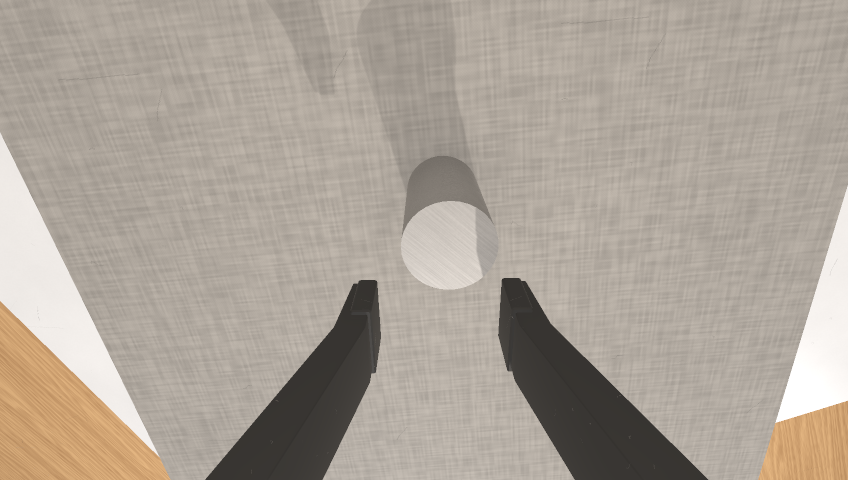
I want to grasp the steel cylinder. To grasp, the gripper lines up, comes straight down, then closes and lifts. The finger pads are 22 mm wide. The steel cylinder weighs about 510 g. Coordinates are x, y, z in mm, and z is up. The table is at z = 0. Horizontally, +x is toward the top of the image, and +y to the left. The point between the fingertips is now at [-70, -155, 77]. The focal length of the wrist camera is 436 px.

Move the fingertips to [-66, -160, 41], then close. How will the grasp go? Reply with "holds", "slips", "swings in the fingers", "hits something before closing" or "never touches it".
holds
